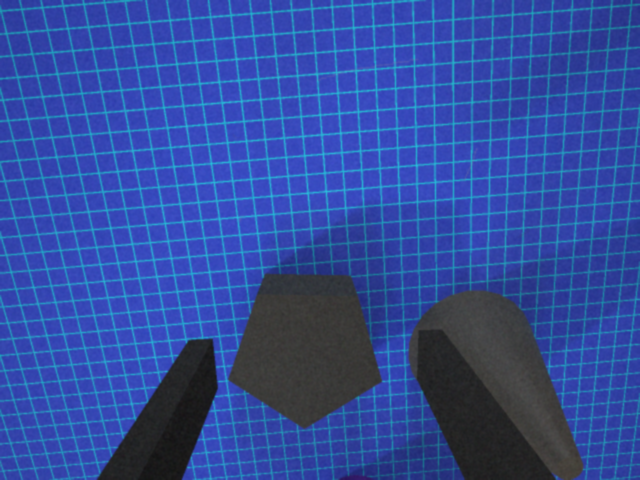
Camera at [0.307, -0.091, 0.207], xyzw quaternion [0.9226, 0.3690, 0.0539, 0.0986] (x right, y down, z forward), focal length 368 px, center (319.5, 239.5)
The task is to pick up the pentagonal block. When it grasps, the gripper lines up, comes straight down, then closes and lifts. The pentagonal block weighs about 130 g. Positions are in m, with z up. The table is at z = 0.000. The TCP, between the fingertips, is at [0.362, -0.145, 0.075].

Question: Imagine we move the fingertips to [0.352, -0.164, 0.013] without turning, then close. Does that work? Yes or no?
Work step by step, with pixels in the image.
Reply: Open fingertips: [209, 311] and [349, 306]
Their height above the table: 0.013 m
Way in: a finger hits the pentagonal block at [367, 330].
Answer: No

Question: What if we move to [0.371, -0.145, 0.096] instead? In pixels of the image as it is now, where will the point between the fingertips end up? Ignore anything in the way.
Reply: [335, 403]

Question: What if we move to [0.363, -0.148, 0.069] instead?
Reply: [312, 354]

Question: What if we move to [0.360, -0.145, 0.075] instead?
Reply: [313, 353]

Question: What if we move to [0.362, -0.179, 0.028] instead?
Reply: [272, 351]
